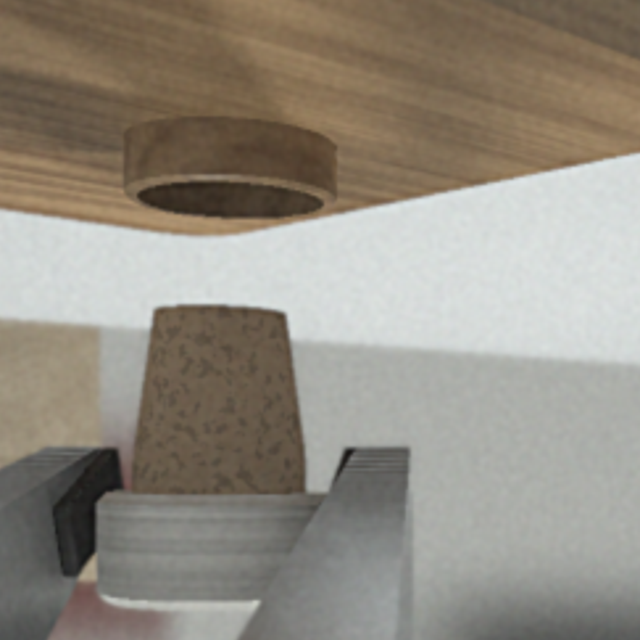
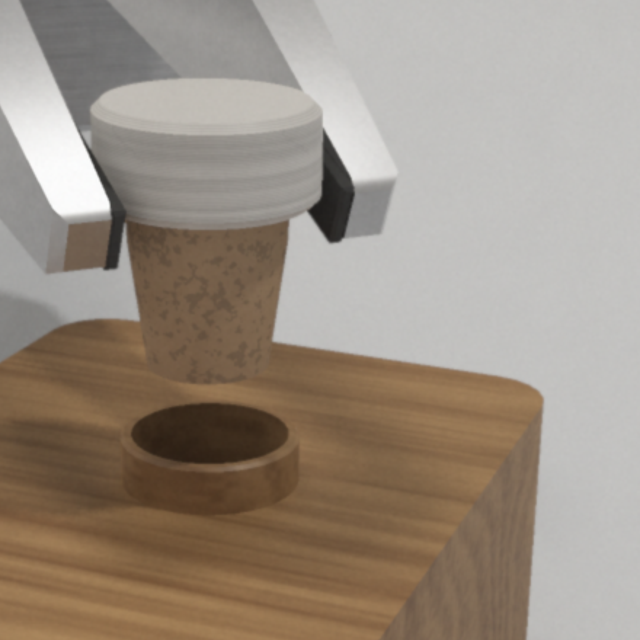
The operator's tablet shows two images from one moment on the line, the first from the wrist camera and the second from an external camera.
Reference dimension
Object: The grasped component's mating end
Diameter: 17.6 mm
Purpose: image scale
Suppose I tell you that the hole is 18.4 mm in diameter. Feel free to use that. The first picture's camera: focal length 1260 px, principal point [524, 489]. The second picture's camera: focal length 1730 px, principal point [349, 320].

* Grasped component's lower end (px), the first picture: [220, 311]
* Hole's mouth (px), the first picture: [231, 201]
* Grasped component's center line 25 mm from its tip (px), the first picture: [220, 552]
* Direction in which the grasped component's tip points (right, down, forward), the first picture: [0.01, -1.00, -0.03]
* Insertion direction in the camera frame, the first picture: [0.00, -1.00, -0.03]
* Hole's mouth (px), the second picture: [210, 432]
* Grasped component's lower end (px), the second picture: [208, 362]
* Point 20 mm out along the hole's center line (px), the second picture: [211, 268]
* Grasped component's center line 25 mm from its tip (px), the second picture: [207, 143]
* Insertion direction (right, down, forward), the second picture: [-0.03, 0.94, 0.33]
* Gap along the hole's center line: 11 mm
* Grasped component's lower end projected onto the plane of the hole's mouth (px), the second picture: [207, 449]
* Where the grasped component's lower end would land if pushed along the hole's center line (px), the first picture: [220, 209]
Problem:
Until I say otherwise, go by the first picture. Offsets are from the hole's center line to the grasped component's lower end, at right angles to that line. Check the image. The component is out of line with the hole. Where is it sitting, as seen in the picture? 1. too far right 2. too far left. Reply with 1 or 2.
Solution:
2
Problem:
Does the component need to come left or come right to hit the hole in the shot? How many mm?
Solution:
Right, 1 mm
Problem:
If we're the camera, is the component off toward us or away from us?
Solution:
away from us
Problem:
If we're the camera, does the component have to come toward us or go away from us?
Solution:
toward us
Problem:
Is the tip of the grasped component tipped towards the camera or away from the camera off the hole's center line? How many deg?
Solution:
0°
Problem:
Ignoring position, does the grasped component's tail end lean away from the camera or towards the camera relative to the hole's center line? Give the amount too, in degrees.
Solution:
0°
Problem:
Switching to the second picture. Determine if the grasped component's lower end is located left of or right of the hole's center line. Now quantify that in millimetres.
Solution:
0 mm
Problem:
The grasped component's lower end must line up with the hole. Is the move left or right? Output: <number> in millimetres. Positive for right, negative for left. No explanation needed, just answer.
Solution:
0
